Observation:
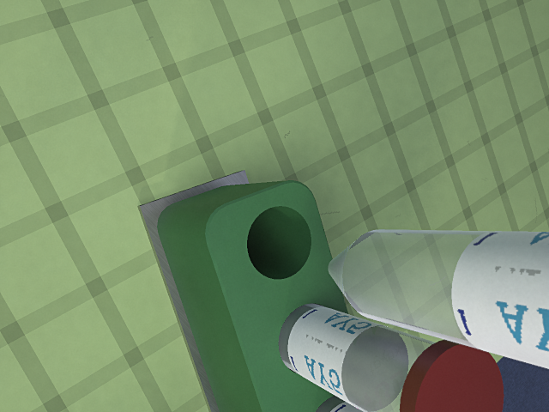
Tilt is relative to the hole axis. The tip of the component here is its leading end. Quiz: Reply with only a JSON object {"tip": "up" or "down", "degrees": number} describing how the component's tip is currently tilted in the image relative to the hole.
{"tip": "down", "degrees": 2}
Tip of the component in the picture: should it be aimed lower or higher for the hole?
higher
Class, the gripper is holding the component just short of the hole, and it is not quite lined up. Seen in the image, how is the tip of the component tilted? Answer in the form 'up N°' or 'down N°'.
down 2°
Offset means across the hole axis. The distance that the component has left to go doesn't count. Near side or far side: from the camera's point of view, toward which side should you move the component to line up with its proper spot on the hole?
Near side
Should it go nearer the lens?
Yes
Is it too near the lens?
No
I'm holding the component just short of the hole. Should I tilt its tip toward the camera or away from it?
Toward the camera.
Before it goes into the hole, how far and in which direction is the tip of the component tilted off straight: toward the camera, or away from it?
3° away from the camera
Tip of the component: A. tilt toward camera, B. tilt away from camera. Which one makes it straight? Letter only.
A
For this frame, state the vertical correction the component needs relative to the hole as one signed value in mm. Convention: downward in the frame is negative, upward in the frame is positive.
+5.9 mm
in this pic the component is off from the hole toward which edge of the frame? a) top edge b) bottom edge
b
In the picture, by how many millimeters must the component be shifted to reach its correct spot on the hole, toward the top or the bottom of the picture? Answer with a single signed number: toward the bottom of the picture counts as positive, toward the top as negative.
-5.9 mm
